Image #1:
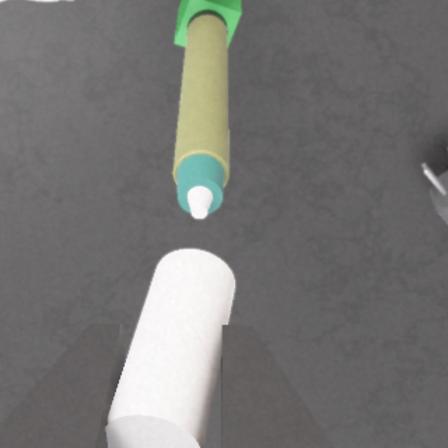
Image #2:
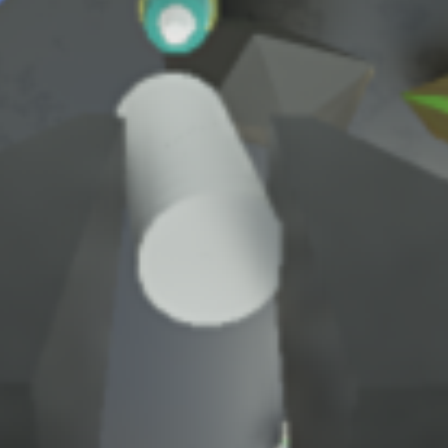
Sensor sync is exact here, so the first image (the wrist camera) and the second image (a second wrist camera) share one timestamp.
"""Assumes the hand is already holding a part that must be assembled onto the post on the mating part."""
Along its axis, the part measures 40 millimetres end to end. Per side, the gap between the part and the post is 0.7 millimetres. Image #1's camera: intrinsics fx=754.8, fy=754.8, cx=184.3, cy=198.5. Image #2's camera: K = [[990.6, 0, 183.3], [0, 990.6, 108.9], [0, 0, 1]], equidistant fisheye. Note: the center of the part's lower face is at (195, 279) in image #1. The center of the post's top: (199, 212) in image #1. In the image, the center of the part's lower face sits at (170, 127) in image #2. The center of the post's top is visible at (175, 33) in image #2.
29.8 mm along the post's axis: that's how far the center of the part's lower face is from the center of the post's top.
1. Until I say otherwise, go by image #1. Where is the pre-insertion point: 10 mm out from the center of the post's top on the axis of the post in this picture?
(198, 238)
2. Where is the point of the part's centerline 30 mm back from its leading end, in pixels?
(164, 398)
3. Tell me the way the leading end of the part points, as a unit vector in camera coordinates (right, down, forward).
[0.19, -0.58, 0.79]
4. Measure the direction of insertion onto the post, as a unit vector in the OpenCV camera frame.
[0.04, -0.57, 0.82]
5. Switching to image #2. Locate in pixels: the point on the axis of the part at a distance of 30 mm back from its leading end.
(200, 219)
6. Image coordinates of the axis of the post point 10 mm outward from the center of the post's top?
(174, 51)
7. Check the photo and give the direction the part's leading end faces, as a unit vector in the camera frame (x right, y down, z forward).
[-0.13, -0.34, 0.93]
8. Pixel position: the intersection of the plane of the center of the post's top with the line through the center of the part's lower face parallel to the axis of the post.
(175, 61)
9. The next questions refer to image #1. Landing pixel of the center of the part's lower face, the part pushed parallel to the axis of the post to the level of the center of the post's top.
(199, 195)
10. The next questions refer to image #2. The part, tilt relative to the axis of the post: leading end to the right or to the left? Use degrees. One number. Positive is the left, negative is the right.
8.2
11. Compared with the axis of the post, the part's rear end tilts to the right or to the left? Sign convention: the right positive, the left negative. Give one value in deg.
8.2
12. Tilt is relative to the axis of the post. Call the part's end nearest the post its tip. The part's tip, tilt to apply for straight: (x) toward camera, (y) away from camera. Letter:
x
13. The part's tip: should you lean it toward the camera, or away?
toward
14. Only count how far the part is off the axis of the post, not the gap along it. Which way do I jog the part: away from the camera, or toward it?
toward
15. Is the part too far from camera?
Yes
